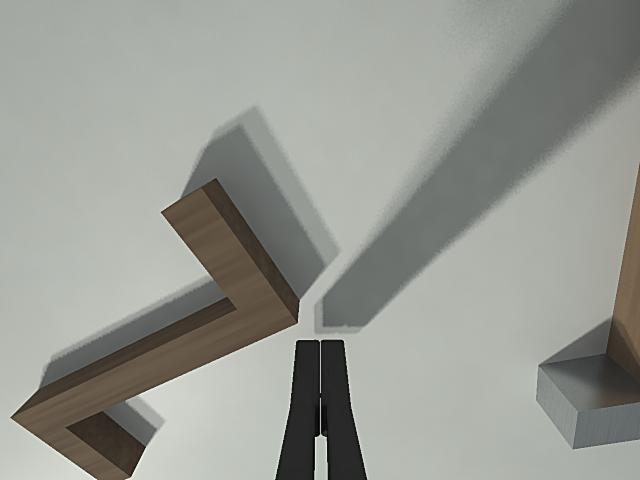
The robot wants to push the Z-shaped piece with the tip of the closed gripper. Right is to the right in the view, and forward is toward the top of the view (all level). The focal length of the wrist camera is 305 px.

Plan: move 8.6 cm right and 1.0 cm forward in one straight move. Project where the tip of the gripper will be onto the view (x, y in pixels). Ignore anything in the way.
[506, 336]

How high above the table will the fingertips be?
1.0 cm

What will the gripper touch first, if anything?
Nothing
